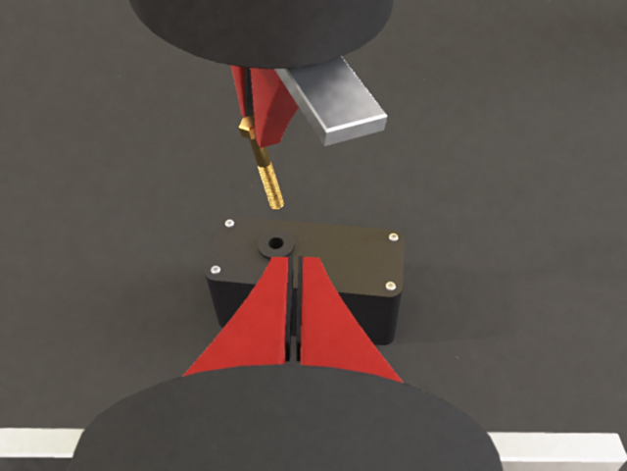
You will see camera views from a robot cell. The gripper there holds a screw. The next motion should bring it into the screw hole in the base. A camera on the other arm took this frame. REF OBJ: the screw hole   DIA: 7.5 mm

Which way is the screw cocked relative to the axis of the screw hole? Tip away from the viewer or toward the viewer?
toward

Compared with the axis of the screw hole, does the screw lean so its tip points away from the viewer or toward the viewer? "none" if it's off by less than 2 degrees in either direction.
toward

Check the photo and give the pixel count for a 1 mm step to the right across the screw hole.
2.1

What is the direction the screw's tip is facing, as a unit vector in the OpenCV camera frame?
[0.19, 0.70, 0.69]

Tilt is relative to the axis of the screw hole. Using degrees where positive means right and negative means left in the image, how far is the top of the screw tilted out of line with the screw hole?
-8.7°

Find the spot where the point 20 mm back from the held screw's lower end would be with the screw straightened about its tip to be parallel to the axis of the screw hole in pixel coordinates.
[273, 172]

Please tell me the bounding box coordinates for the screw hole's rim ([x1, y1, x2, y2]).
[268, 237, 283, 249]

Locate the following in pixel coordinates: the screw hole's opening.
[276, 243]

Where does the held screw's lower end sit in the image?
[277, 205]

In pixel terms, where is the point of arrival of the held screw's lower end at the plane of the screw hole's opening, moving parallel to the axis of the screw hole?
[281, 243]

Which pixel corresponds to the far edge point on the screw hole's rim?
[275, 237]

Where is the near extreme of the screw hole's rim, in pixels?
[276, 249]
